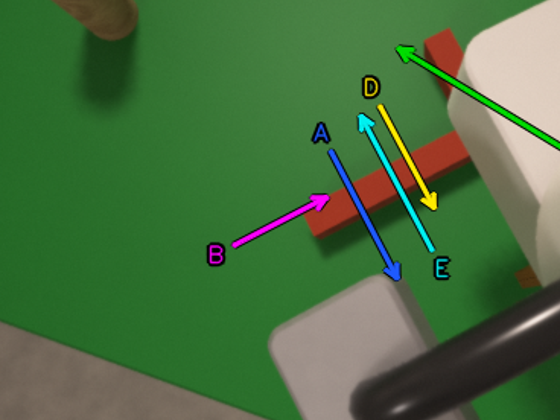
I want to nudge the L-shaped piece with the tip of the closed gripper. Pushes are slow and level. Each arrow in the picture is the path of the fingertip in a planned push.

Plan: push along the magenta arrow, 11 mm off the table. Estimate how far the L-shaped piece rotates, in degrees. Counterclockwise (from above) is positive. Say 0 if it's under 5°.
0
